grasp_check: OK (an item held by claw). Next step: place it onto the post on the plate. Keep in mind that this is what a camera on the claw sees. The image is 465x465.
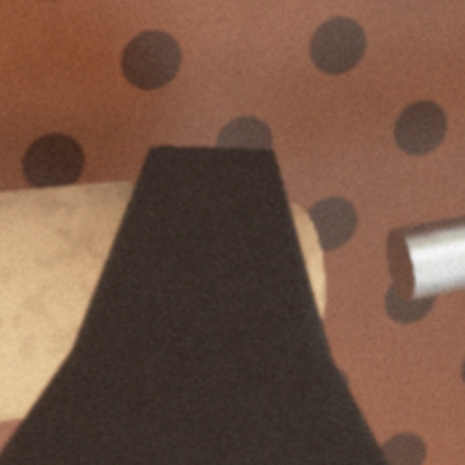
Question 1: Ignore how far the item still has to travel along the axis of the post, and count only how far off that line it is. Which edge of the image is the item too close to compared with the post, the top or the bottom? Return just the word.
top

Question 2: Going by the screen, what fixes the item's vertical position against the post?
Bring it lower

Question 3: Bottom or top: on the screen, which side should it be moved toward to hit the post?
bottom

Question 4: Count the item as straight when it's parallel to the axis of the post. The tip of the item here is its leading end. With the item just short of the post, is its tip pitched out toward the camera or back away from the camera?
Back away from the camera

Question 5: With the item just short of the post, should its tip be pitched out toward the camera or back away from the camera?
Out toward the camera

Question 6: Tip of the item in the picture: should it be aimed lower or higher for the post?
higher

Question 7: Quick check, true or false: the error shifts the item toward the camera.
True

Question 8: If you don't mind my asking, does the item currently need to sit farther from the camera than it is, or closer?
farther

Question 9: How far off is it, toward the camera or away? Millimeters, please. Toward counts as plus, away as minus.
+3.1 mm
